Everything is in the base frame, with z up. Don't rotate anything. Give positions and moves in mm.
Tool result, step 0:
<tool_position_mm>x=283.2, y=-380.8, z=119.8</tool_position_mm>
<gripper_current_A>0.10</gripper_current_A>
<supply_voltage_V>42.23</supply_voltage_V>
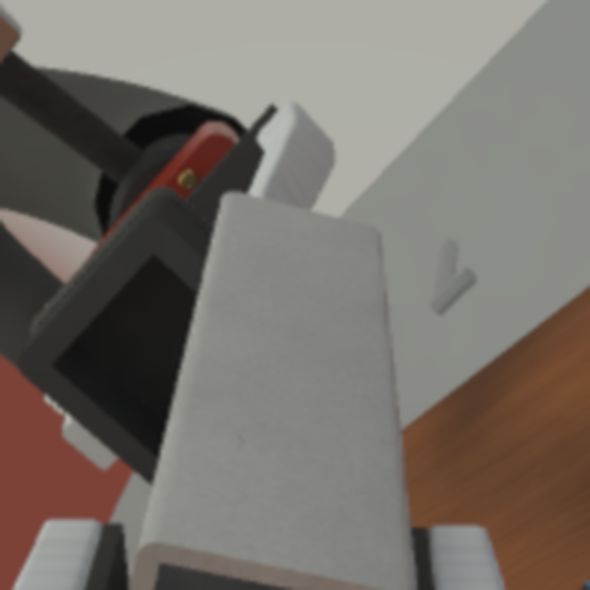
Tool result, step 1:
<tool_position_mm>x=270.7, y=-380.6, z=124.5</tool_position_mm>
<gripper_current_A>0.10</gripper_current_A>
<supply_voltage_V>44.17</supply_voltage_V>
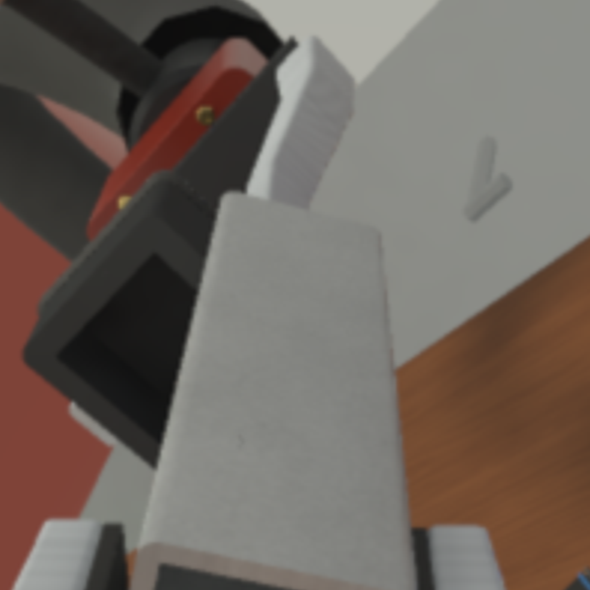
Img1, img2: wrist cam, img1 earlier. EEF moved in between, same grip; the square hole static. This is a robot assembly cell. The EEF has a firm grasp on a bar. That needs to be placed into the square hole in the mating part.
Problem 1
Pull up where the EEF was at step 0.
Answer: x=283.2, y=-380.8, z=119.8
